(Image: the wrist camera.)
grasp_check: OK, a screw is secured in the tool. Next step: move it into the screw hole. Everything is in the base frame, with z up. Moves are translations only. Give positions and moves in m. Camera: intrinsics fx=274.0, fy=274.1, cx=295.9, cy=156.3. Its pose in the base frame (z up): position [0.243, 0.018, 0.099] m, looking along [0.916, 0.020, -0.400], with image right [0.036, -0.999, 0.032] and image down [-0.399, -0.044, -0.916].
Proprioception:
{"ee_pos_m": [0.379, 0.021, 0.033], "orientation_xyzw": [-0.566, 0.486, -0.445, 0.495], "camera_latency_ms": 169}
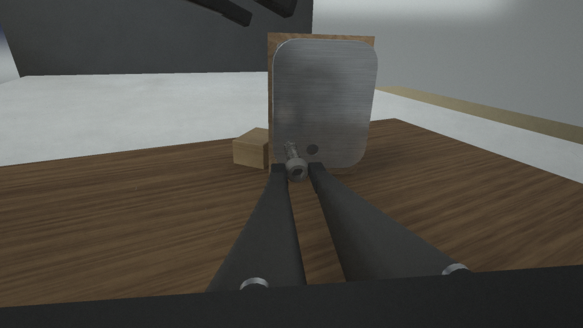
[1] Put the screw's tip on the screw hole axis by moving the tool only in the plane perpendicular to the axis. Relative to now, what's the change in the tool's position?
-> [0.002, -0.016, -0.007]
